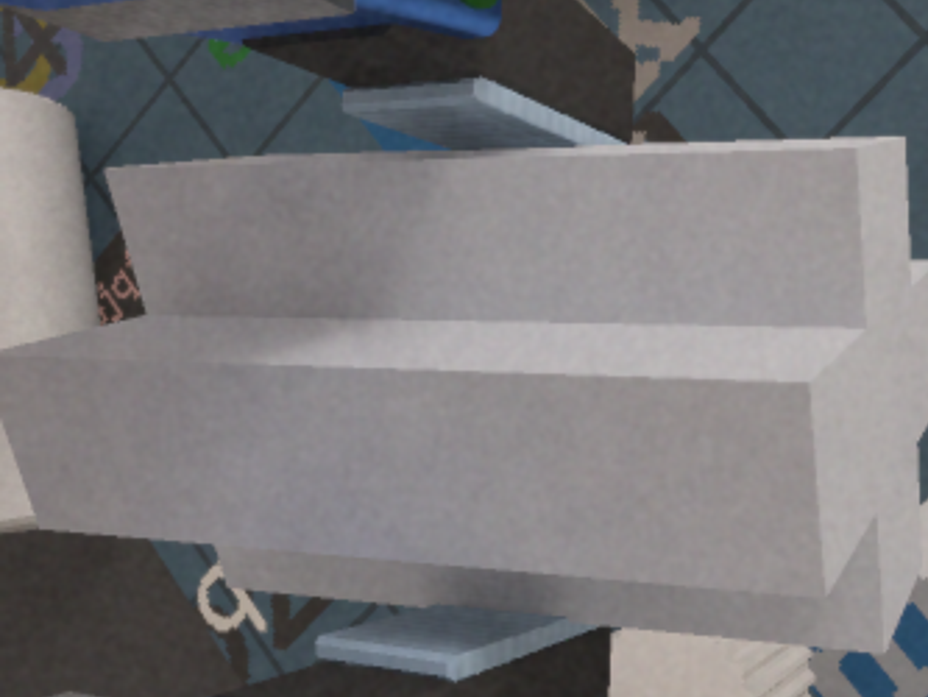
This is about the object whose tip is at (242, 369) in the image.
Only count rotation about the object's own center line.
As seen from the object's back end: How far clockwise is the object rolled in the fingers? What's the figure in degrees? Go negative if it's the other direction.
-18.8

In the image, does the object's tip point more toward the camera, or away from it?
away

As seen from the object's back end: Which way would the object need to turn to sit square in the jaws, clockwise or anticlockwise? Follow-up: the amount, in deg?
clockwise, 18.8°

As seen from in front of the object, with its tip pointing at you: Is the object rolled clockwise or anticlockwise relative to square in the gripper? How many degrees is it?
clockwise, 18.8°

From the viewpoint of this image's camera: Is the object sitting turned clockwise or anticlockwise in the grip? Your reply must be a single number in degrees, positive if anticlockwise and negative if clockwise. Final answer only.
18.8
